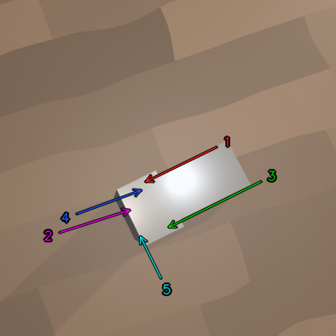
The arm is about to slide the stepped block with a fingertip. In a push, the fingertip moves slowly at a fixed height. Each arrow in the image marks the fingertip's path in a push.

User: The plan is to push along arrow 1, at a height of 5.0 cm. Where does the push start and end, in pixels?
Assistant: From (216, 147) to (146, 181)

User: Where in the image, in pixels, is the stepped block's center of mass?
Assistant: (166, 198)

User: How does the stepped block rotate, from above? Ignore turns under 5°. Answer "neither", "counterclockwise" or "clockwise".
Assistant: counterclockwise
